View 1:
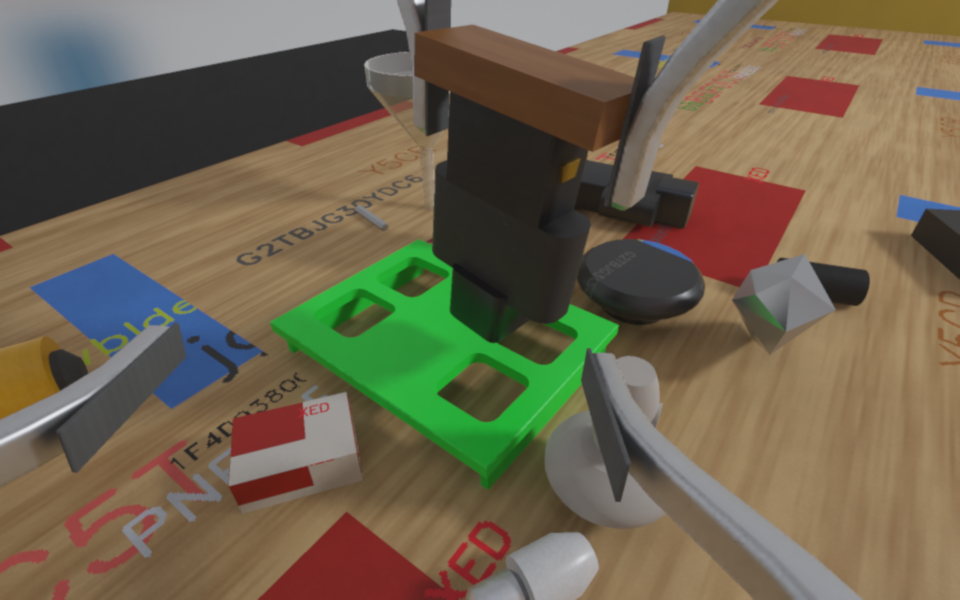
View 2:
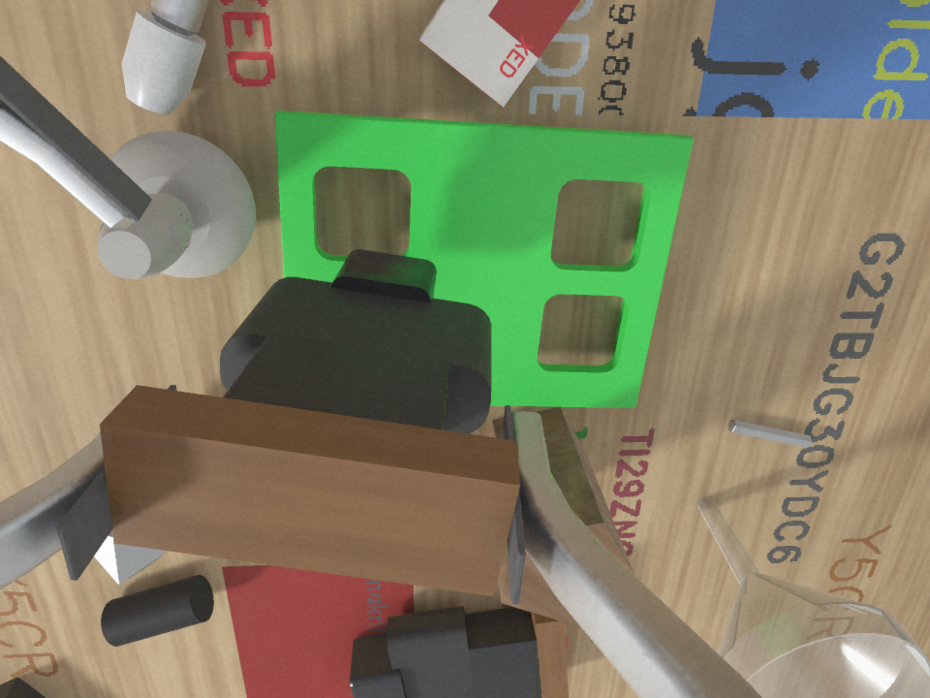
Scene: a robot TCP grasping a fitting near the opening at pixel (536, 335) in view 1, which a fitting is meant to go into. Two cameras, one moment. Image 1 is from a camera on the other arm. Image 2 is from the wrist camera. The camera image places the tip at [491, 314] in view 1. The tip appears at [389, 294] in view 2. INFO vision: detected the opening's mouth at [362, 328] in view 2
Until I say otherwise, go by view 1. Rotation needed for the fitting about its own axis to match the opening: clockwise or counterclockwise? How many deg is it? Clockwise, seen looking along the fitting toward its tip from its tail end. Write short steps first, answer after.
Across its tip, its midline runs from [469, 299] to [514, 331]
Matched to the opening, that would run from [467, 300] to [516, 329]
So it's rolled about 5° clockwise
Answer: Counterclockwise, 5°
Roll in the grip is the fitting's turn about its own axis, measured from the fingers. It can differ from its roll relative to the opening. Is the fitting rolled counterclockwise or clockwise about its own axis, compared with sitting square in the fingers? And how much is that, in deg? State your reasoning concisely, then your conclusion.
Across its tip, its midline runs from [469, 299] to [514, 331]
Square in the fingers, that would run from [467, 300] to [516, 329]
So it's rolled about 5° clockwise
Answer: Clockwise, 5°
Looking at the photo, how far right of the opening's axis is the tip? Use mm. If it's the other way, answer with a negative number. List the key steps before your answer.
Tip at [491, 314], opening at [536, 335]
Gap along the axis ≈ 17.1 mm
Pushed straight in, it lands at [490, 351]
Its miss has a component of 44.5 px left
Scale that way ≈ 2.68 px/mm
Offset = 44.5 / 2.68 = 16.6 mm
Answer: -16.6
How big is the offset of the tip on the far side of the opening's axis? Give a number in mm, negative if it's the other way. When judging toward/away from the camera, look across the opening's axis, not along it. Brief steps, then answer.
View 1: tip at [491, 314], opening at [536, 335]
View 2: tip at [389, 294], opening at [362, 328]
Let g be the gap along the axis, d the offset away from view 1's camera, and s the offset to the right in view 1
s ≈ -16.6 mm
In view 1 it looks 5.7 mm out along the axis: 0.77 g + 0.64 d + 0.04 s = 5.7
In view 2 it looks 5.5 mm across the axis (right is positive): 0.66 d - 0.75 s = 5.5
Solving: g = 17.0 mm, d = -10.5 mm
Answer: -10.5
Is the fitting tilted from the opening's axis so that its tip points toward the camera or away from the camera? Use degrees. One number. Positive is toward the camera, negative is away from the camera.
-3
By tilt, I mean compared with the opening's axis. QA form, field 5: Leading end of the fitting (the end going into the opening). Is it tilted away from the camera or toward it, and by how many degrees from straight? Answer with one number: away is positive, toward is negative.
3°
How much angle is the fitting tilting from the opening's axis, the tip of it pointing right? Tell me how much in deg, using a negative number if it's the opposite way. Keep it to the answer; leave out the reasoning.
-6
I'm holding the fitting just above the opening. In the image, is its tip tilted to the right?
No
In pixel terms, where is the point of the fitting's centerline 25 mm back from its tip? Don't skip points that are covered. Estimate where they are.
[499, 256]
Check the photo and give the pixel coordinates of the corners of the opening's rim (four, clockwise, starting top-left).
[488, 339], [527, 306], [582, 332], [546, 368]
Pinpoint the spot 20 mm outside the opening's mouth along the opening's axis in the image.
[539, 292]
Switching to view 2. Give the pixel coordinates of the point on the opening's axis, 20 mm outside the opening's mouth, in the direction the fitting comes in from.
[357, 360]
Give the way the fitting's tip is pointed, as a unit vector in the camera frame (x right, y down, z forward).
[0.04, -0.45, 0.89]
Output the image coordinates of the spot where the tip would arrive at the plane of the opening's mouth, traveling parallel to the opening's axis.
[391, 271]
